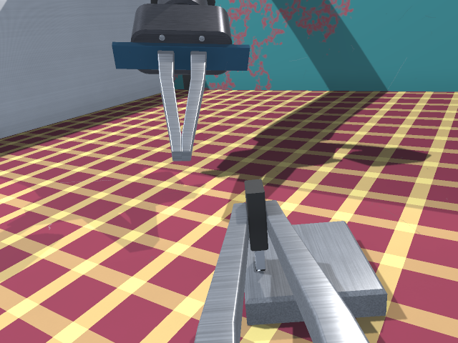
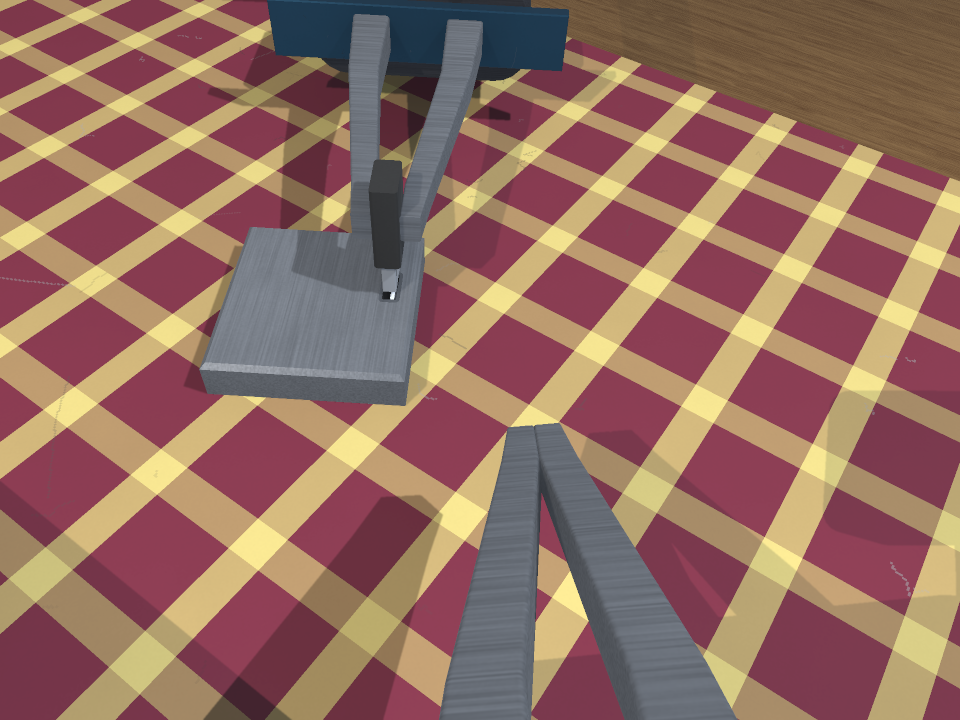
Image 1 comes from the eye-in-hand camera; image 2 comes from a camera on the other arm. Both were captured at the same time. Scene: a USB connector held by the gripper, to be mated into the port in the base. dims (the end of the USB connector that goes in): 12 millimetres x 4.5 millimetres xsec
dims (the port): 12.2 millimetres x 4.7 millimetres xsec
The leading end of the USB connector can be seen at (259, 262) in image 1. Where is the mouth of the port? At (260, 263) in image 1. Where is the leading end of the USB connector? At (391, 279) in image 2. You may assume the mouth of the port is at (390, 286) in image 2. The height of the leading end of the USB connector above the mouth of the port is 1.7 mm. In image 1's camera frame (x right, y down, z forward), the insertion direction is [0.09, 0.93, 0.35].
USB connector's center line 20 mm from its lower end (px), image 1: (257, 228)
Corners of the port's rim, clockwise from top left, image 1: (254, 257), (263, 256), (265, 270), (256, 271)
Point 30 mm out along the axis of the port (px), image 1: (256, 211)
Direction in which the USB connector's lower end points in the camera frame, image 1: [0.09, 0.93, 0.35]
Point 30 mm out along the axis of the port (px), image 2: (386, 217)
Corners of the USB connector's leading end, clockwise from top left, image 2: (386, 267), (399, 267), (396, 292), (382, 291)
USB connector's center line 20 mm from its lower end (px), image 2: (388, 234)
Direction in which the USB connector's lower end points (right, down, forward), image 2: [-0.04, 0.65, 0.76]
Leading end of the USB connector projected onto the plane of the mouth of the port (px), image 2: (391, 283)
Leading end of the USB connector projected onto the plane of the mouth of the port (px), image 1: (260, 265)
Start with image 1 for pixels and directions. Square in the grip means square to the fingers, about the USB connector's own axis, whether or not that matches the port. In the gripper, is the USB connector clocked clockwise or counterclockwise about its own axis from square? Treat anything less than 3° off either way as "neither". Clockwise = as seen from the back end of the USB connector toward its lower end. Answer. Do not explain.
neither
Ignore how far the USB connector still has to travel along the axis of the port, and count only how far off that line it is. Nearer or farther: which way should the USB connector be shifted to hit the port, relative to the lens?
Farther
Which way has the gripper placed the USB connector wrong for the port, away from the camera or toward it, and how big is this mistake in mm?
Toward the camera, 1.7 mm.
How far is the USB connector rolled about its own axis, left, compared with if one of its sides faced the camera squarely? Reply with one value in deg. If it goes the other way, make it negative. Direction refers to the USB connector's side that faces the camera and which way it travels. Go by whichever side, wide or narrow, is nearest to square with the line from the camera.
-3
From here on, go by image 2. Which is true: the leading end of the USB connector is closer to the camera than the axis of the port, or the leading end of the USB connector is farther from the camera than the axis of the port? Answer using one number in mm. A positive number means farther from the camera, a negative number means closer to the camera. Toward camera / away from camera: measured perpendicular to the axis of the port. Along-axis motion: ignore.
1.6
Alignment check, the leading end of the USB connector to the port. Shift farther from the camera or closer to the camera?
Closer
